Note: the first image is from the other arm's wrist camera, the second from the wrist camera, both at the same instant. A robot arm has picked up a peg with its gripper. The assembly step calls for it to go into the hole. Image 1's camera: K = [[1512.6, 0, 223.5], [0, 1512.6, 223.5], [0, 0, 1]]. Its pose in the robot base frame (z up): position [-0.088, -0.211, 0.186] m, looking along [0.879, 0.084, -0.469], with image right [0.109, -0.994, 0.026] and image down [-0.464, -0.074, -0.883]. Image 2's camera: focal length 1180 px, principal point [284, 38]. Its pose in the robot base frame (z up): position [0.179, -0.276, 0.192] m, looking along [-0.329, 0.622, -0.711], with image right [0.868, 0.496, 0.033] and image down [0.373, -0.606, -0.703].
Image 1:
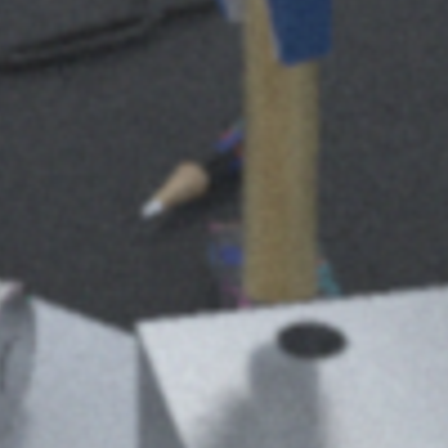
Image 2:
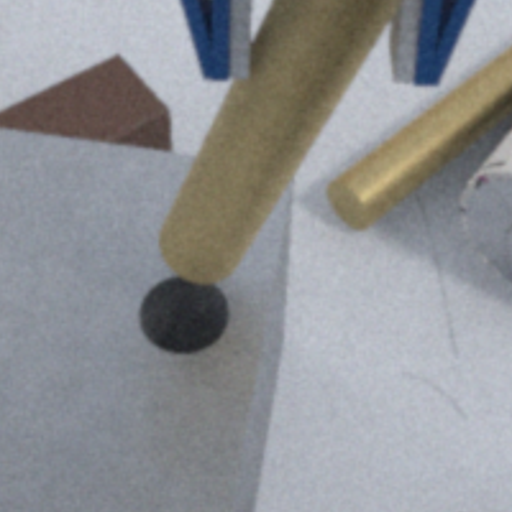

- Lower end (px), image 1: [280, 293]
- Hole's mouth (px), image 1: [311, 340]
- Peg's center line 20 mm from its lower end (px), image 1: [280, 173]
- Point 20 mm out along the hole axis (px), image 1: [318, 235]
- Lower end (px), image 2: [200, 244]
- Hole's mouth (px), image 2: [184, 313]
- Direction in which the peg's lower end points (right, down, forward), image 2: [-0.31, 0.60, 0.74]
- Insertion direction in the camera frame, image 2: [-0.03, 0.70, 0.71]
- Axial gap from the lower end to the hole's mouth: 9.0 mm
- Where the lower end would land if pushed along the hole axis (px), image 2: [201, 281]
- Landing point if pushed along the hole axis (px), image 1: [277, 339]
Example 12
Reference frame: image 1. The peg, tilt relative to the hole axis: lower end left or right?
Right
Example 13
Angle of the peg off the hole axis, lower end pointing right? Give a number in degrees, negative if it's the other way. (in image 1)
+3
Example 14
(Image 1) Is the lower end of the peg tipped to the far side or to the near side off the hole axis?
Near side
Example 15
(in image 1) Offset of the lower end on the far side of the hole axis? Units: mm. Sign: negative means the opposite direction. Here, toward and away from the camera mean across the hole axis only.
-0.5
